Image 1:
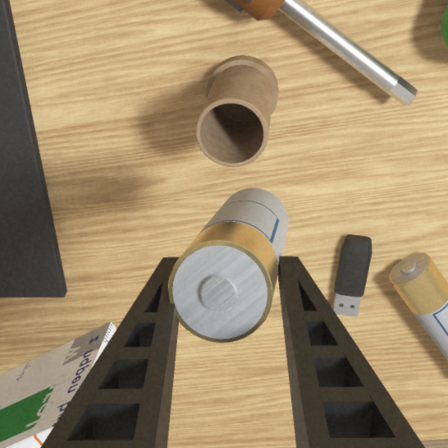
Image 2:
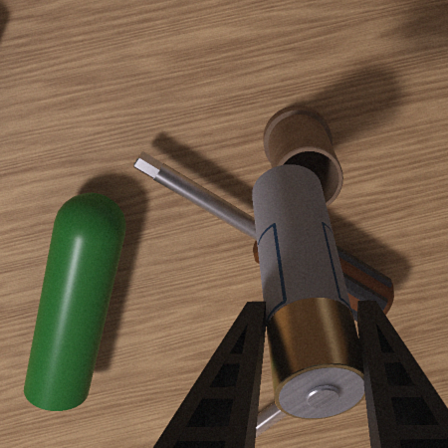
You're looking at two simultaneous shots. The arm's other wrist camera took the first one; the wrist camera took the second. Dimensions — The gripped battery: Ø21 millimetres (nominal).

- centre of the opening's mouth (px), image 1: (231, 133)
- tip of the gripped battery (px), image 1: (253, 221)
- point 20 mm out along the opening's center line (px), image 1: (225, 155)
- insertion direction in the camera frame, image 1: [0.09, -0.39, 0.91]
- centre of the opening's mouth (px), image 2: (308, 180)
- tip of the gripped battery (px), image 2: (286, 191)
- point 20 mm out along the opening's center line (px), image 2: (314, 201)
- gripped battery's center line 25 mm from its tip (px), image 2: (297, 249)
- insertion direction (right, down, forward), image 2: [-0.11, -0.40, 0.91]
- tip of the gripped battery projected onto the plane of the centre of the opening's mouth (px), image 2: (279, 149)
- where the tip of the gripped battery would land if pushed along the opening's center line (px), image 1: (261, 167)
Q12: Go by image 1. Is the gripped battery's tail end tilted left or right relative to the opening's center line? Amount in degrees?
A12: 5 degrees left
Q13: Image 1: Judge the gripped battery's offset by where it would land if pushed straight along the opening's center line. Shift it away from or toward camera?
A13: Toward
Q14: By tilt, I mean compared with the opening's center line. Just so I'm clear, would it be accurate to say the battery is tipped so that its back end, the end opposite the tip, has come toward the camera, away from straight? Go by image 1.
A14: Yes
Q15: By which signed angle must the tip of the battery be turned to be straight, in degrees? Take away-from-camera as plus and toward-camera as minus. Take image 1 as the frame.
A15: -16°
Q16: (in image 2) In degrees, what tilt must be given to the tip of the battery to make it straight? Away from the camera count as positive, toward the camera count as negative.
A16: +17°
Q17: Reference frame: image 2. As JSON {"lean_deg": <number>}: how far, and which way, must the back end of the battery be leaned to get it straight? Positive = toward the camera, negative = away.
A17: {"lean_deg": 17}
